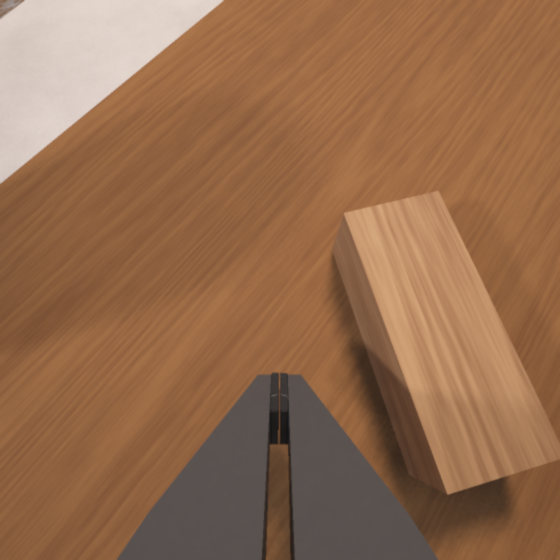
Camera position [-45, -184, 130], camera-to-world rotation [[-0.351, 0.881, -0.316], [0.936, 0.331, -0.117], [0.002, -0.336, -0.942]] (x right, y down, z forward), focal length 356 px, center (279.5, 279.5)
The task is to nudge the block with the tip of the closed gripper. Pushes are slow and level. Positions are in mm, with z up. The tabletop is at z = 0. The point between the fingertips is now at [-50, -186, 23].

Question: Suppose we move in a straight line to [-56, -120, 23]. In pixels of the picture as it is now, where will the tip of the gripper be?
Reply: [513, 454]

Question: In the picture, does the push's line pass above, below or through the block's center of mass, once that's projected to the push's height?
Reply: Below it

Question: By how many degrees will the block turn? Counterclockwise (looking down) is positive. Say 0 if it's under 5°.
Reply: 29
